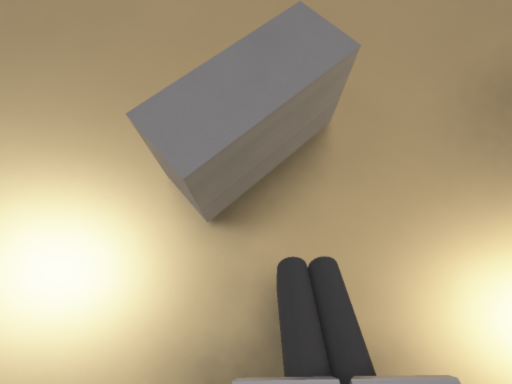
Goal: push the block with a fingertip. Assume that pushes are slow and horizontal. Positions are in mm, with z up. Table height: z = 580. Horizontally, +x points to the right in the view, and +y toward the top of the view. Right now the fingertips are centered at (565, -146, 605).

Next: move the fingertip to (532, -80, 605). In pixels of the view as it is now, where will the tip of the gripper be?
(212, 102)

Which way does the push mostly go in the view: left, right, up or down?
up

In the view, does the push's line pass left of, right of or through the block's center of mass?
Left of it

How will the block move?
It slides, and turns clockwise by about 45° (seen from above).

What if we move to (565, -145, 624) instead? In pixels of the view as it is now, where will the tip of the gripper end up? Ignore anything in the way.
(317, 262)

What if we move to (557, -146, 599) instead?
(276, 274)

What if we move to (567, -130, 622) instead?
(319, 207)

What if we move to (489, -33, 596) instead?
(130, 36)
